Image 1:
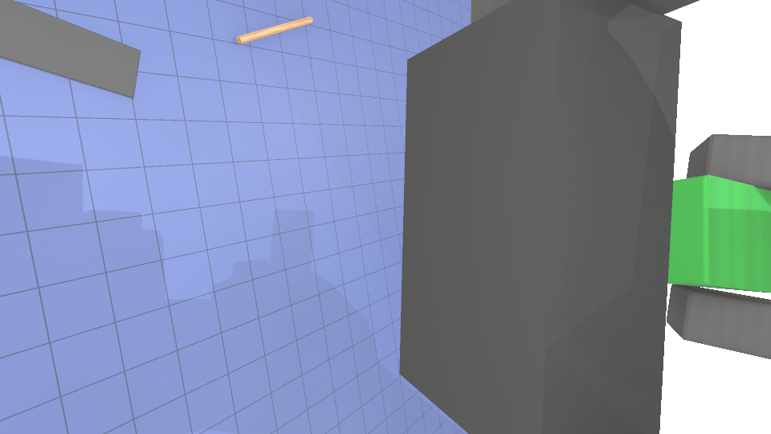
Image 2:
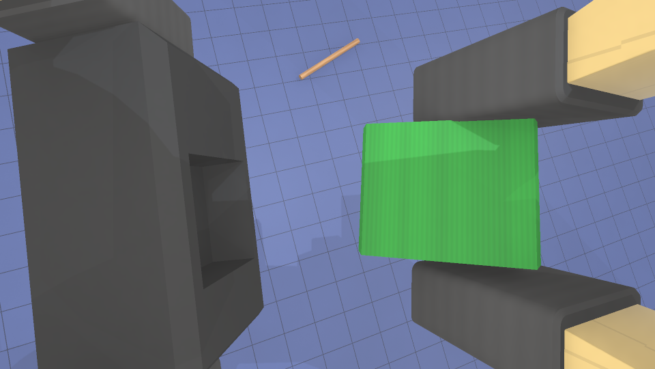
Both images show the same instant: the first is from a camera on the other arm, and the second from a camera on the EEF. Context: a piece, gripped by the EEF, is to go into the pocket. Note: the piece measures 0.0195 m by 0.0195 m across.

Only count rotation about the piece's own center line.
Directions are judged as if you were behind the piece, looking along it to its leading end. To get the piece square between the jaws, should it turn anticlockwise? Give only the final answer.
yes
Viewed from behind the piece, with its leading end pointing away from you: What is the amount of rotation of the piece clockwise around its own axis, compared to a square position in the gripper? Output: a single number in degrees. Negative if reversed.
8
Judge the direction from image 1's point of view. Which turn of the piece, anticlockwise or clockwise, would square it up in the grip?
clockwise
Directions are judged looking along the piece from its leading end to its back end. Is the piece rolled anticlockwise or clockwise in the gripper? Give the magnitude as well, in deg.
anticlockwise, 8 degrees
